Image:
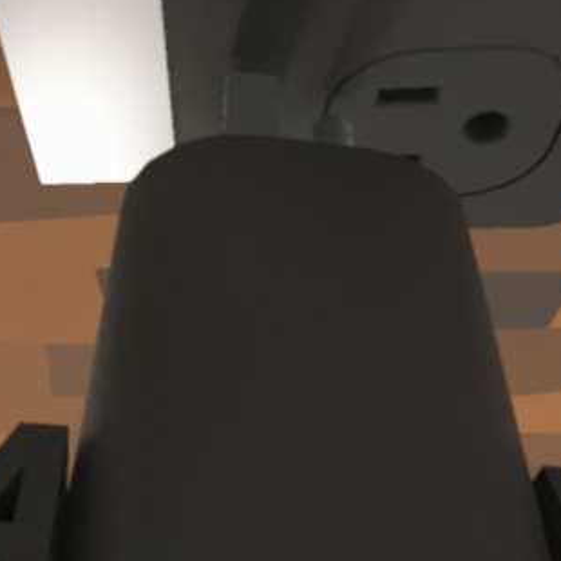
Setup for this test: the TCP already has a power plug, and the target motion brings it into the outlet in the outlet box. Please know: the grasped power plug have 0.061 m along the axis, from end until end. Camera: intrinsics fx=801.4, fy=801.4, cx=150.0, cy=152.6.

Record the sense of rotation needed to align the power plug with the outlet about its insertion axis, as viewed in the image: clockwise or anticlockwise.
anticlockwise
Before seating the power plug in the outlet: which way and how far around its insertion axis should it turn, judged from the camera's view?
counterclockwise 8°
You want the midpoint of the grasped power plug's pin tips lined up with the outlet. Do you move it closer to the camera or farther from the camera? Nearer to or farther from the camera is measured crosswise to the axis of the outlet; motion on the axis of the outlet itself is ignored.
farther
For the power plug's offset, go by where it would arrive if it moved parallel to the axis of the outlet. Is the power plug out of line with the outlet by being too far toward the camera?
Yes
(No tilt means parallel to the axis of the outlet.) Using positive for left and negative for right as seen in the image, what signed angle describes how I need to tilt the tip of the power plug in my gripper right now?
2°
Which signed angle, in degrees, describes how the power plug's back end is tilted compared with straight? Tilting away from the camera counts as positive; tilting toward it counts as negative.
-7°
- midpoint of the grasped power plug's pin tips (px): [284, 121]
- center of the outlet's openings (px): [440, 130]
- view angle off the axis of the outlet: 49 deg
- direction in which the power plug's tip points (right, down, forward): [0.11, -0.67, 0.73]
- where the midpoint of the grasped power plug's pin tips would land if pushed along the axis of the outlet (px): [283, 107]
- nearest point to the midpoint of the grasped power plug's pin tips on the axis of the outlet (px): [443, 144]
